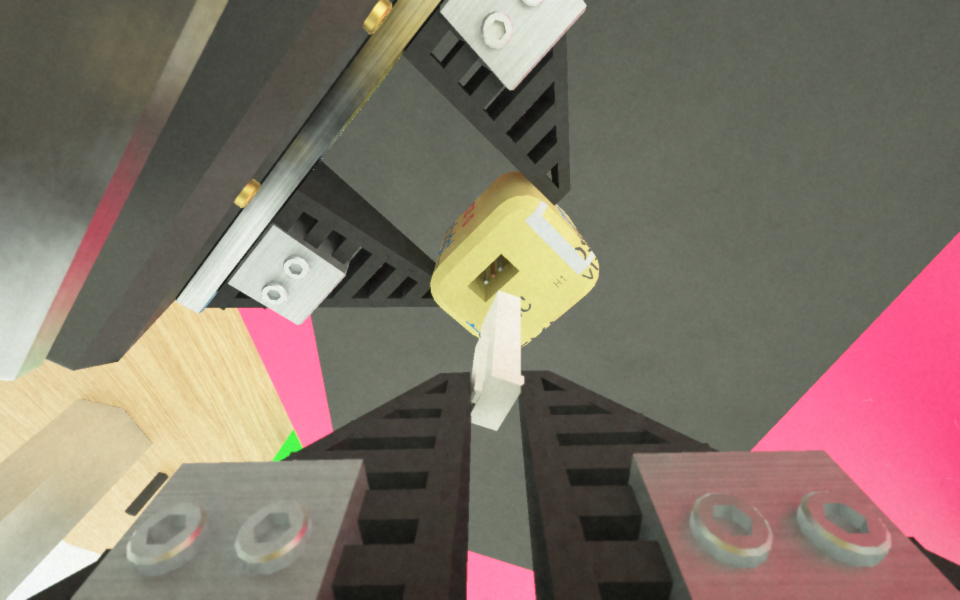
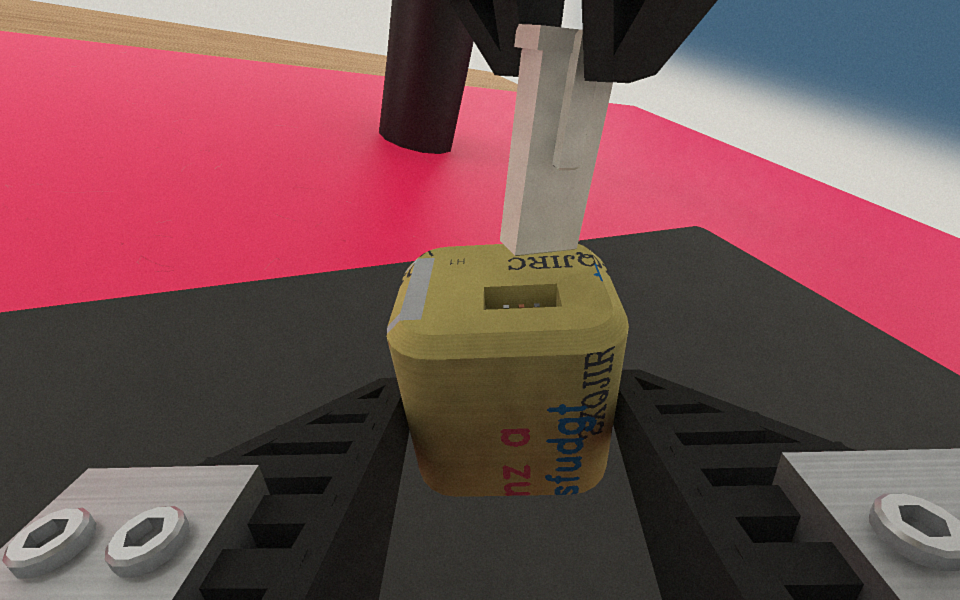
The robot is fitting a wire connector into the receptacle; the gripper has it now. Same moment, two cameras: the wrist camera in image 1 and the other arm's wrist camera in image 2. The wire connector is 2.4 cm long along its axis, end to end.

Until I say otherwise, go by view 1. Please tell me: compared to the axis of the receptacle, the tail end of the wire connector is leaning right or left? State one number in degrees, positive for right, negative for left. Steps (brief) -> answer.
Tip at (500, 311)
20 mm back along its center line: (495, 384)
If it were straight, that would be at (504, 370)
The difference has a component of 10.0 px left
At about 6.48 px/mm, that's 10.0 / 6.48 = 1.5 mm
Its tail end leans asin(1.5 / 20) = 4° that way, so its tip points right
Answer: -4
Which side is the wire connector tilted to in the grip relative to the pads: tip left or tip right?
Right
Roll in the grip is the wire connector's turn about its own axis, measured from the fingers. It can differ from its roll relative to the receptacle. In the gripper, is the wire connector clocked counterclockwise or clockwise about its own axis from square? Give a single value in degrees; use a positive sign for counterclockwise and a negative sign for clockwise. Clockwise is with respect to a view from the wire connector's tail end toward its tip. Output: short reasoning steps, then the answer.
Across its tip, its midline runs from (490, 307) to (511, 315)
Square in the fingers, that would run from (489, 311) to (512, 311)
So it's rolled about 23° clockwise
Answer: -23
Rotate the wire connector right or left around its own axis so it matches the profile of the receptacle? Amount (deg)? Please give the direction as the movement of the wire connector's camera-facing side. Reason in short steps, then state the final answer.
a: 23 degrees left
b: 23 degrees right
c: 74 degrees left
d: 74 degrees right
Across its tip, its midline runs from (490, 307) to (511, 315)
Matched to the receptacle, that would run from (492, 304) to (508, 318)
So it's rolled about 23° left
Answer: b
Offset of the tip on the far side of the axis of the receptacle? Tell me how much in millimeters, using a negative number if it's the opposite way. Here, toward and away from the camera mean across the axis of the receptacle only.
5.0
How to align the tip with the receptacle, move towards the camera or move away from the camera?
Towards
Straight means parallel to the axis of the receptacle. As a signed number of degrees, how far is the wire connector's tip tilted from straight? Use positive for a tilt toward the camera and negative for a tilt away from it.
+8°
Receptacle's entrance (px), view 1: (493, 278)
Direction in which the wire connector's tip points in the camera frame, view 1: [0.08, -0.55, 0.83]
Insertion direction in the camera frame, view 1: [0.01, -0.43, 0.90]
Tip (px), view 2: (537, 246)
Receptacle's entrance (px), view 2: (521, 296)
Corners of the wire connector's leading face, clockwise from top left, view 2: (499, 242), (558, 236), (576, 250), (514, 257)
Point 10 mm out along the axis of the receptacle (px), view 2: (520, 224)
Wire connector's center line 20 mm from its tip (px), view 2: (566, 74)
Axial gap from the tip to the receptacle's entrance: 4.7 mm
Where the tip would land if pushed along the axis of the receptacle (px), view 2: (537, 277)
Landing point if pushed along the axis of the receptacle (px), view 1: (500, 300)
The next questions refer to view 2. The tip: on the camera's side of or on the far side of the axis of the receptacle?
Far side
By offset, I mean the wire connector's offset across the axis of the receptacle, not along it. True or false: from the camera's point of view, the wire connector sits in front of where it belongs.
False
